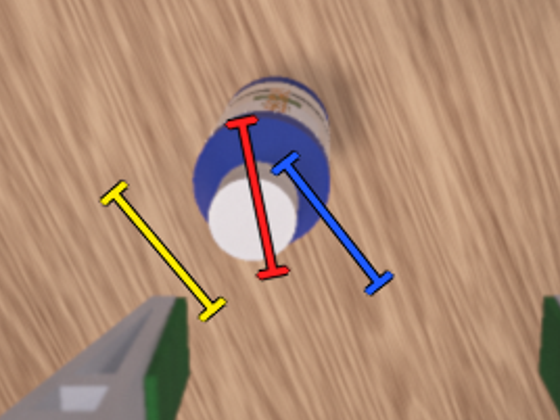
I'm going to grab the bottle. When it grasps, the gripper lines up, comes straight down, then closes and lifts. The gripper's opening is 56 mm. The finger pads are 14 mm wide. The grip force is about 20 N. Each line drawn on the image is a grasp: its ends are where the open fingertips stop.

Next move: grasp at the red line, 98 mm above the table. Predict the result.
It's held firmly, and lifts cleanly.
